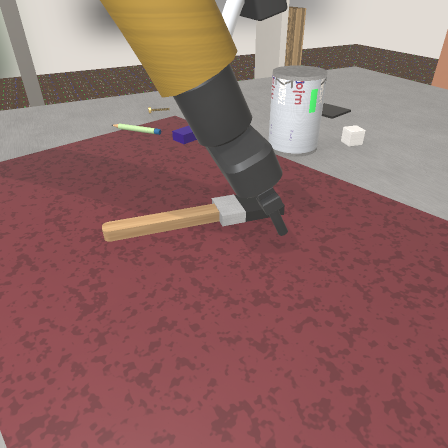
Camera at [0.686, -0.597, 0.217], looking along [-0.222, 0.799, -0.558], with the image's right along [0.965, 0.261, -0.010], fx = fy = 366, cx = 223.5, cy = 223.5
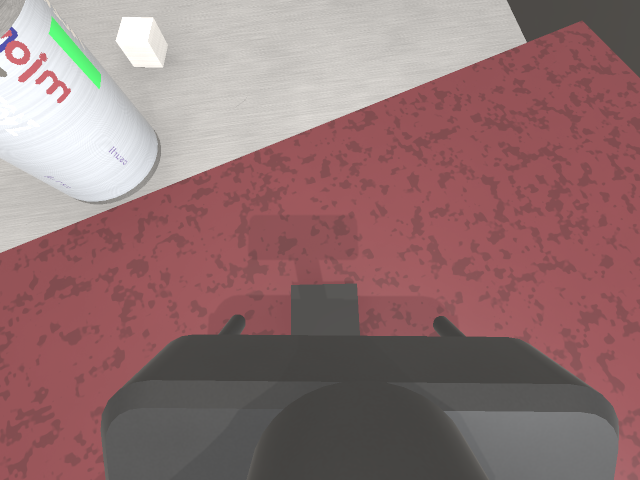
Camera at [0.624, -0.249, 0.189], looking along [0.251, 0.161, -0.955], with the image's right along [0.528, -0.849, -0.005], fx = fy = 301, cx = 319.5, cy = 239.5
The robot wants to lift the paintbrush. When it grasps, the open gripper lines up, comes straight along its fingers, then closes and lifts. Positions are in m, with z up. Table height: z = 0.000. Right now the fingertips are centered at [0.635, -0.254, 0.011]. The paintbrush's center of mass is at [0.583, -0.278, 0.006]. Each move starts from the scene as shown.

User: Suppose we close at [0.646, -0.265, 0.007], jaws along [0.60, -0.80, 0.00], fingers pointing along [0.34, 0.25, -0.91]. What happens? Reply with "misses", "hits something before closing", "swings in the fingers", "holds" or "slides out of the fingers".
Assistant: holds

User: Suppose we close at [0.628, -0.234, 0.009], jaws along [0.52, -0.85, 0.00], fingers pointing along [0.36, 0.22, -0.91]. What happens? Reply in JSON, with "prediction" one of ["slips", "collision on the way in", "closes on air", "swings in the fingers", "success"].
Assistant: {"prediction": "success"}

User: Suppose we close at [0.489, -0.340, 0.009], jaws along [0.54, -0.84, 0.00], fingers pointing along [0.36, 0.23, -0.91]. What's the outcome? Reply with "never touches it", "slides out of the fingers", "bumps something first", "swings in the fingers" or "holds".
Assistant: slides out of the fingers

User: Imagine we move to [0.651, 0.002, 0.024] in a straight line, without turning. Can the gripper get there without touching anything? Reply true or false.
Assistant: false

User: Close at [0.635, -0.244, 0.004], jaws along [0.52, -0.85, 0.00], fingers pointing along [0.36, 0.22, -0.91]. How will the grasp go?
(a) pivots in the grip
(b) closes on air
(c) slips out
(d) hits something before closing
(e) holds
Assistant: e

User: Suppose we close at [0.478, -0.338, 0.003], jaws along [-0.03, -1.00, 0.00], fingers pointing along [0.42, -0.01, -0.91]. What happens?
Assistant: The fingers miss it, and close on air.
